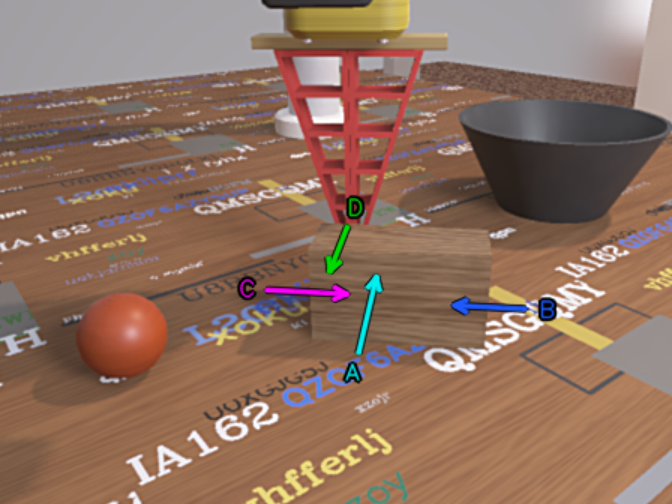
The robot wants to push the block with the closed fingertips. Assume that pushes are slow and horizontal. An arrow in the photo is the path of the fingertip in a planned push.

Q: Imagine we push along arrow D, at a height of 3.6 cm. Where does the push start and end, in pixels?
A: From [347, 226] to [329, 271]

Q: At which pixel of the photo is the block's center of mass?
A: [400, 284]

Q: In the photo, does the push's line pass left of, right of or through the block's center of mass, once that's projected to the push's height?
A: Left of it

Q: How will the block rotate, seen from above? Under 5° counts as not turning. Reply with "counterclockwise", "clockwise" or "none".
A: counterclockwise
